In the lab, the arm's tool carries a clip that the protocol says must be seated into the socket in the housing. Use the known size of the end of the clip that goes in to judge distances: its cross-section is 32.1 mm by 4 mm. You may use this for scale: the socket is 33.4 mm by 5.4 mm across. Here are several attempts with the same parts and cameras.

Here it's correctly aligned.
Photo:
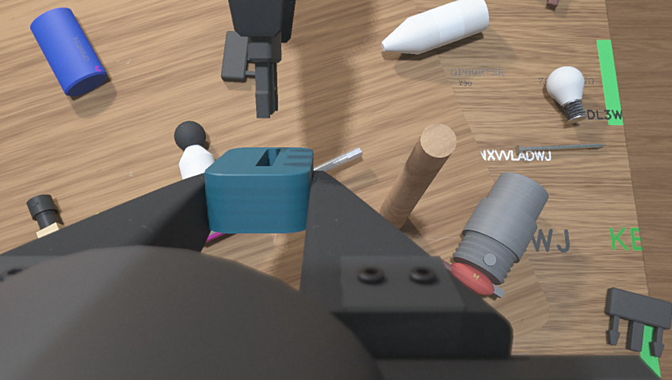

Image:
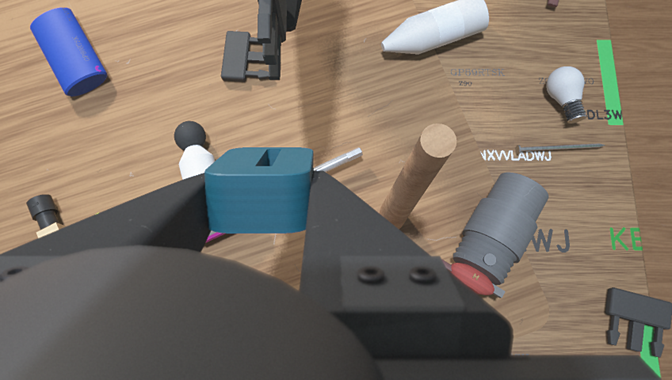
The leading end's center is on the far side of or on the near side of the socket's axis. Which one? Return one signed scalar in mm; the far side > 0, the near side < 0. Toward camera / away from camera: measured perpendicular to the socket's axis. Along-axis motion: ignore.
5.8
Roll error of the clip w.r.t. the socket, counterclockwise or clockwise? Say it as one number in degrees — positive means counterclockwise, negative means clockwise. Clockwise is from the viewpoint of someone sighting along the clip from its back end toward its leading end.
-1.4
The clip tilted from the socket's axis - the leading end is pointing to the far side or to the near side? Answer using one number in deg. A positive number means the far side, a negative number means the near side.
-27.6
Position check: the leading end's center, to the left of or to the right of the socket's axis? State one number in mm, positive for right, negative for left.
1.0

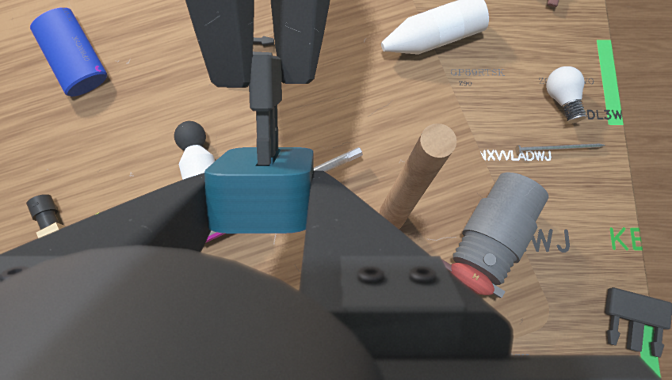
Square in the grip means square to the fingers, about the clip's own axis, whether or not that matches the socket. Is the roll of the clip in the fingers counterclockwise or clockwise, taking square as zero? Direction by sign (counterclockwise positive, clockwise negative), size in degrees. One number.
30.4
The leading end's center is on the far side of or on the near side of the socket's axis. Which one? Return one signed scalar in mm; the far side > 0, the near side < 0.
0.0
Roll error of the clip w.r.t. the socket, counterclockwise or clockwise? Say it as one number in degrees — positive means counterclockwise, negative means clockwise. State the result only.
0.0
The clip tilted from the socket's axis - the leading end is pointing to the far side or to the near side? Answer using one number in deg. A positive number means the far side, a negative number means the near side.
0.2
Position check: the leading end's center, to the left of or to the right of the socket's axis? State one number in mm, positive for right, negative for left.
-0.2

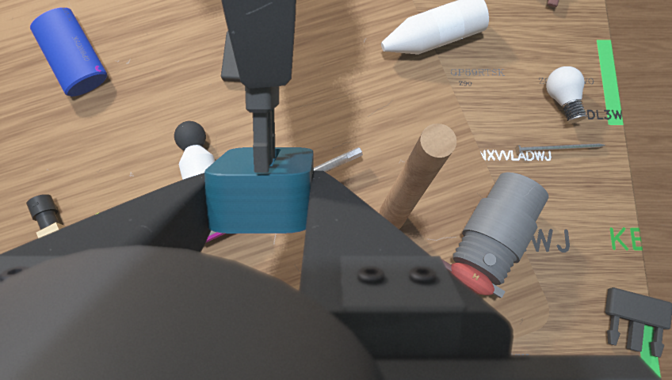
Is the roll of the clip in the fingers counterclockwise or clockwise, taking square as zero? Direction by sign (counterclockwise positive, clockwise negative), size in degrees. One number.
-7.3
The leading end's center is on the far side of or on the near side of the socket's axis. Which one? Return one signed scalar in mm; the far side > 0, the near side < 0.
-16.2
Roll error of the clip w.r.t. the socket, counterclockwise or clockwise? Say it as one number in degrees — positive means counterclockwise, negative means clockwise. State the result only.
1.5
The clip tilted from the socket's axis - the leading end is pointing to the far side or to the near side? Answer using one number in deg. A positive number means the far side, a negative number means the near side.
-1.8
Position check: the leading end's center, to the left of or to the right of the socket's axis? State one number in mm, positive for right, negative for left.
-1.2

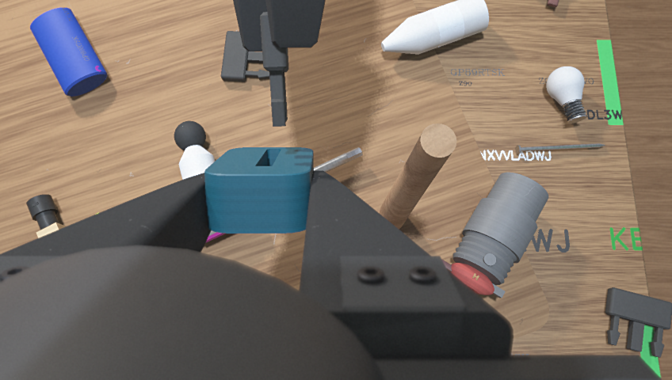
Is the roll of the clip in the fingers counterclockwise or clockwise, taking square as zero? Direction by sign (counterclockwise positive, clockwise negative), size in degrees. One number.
-18.0
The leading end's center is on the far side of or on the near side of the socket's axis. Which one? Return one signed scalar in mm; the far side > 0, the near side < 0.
-0.5
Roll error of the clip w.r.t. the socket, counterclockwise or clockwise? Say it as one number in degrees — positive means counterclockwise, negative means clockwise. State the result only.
3.2
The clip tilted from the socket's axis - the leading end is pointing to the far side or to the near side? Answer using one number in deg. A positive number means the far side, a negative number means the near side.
-1.9
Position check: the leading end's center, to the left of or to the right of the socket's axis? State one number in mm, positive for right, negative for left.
4.1

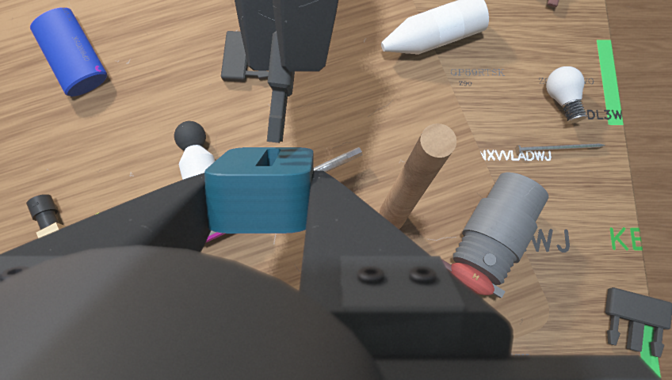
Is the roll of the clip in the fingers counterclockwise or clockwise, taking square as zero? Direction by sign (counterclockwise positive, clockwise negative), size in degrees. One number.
-21.1
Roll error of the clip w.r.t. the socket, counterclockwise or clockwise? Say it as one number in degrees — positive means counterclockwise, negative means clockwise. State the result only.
2.4
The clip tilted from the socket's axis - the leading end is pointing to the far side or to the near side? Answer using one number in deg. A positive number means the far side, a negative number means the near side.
-7.2
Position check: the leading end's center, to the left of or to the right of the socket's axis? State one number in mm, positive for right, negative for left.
2.1

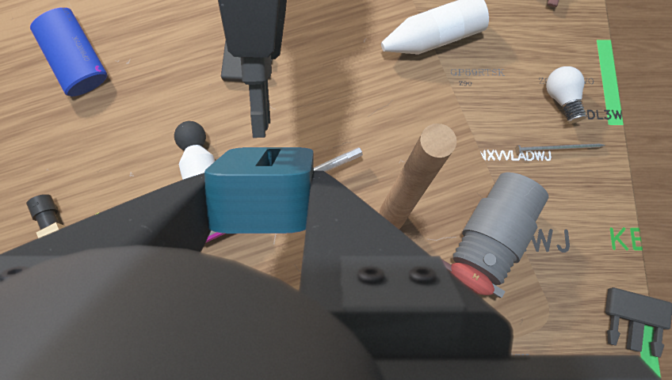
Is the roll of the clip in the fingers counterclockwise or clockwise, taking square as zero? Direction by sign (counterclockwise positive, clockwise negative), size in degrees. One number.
-0.1
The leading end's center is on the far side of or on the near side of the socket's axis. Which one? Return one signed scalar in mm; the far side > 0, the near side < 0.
3.2
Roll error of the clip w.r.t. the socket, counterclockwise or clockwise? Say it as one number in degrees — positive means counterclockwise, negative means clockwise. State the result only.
2.5
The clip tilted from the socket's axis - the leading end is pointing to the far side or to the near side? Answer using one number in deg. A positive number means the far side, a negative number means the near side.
3.0
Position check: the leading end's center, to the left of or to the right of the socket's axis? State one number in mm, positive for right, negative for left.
-2.1

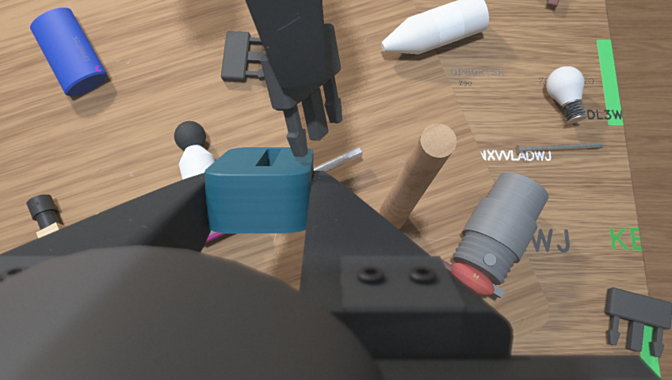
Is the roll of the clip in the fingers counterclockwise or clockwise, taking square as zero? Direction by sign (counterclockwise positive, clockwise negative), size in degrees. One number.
-29.0
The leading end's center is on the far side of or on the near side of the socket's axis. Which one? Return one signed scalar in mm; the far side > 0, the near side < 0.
-1.5
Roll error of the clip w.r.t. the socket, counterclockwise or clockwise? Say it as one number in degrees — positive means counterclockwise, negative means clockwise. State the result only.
-29.0
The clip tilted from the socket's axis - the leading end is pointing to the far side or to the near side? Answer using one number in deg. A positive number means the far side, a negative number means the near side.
15.0
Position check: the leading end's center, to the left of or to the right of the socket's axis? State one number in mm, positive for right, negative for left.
17.1
